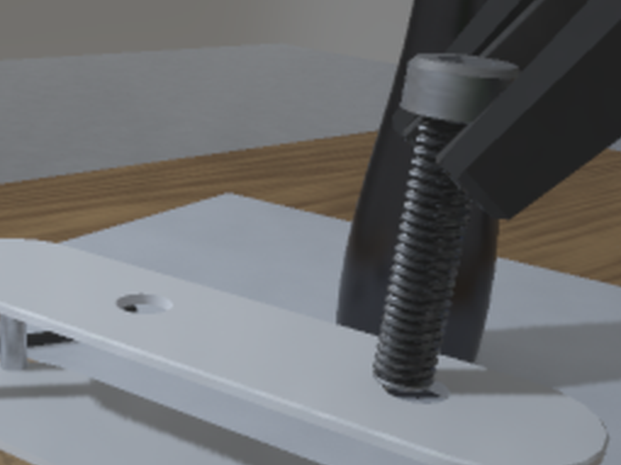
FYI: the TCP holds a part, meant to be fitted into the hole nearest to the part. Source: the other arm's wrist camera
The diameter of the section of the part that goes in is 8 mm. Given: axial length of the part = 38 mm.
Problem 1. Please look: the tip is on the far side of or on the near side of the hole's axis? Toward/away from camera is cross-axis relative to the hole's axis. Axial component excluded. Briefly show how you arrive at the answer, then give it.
Tip at (402, 379), hole at (416, 389)
Gap along the axis ≈ 0.3 mm
Pushed straight in, it lands at (401, 381)
Its miss has a component of 5.4 px to the far side
Scale that way ≈ 3.19 px/mm
Offset = 5.4 / 3.19 = 1.7 mm
So: far side
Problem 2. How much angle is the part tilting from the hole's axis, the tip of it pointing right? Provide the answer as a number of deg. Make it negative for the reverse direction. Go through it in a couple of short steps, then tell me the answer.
Tip at (402, 379)
30 mm back along its center line: (451, 138)
If it were straight, that would be at (441, 138)
The difference has a component of 9.4 px right
At about 9.06 px/mm, that's 9.4 / 9.06 = 1.0 mm
Its tail end leans asin(1.0 / 30) = 2° that way, so its tip points left
So: -2
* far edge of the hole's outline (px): (418, 376)
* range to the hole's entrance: 13.1 cm
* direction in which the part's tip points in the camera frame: [-0.08, 0.88, 0.47]
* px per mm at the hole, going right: 8.2
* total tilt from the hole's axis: 2 degrees
